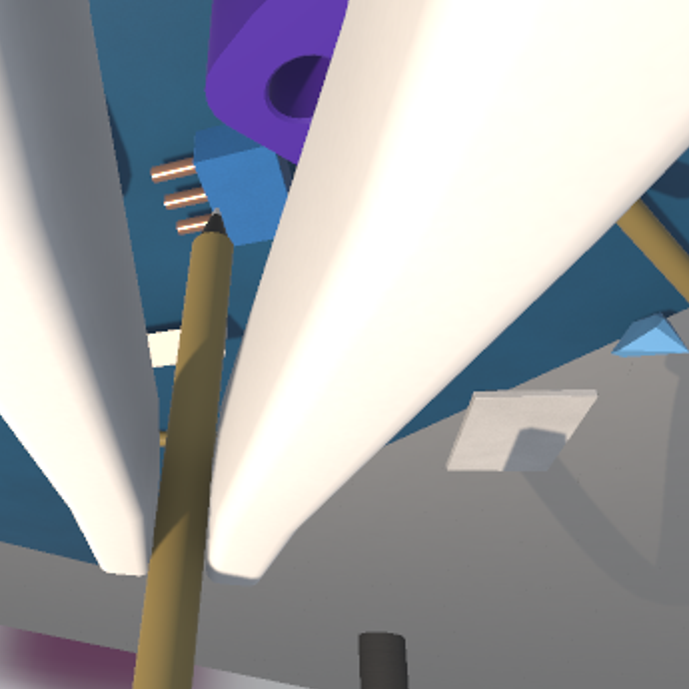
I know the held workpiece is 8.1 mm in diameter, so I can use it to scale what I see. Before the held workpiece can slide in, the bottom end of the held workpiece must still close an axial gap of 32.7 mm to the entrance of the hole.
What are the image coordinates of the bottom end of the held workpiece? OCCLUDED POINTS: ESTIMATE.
(217, 209)
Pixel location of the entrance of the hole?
(306, 90)
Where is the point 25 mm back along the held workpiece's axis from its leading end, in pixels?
(206, 305)
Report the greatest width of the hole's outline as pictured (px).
77
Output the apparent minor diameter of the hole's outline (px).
61
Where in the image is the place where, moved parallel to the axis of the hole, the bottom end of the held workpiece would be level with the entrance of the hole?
(223, 101)
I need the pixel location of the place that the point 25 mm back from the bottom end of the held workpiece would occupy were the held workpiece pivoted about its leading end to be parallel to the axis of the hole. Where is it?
(210, 308)
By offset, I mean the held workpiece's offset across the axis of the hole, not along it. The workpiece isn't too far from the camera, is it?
Yes, it is.
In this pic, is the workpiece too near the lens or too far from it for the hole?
Too far
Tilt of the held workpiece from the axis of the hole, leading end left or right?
Right
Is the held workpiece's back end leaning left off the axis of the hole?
Yes
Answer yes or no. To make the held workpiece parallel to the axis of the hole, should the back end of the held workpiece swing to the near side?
No
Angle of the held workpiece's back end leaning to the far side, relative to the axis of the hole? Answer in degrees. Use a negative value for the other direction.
-2
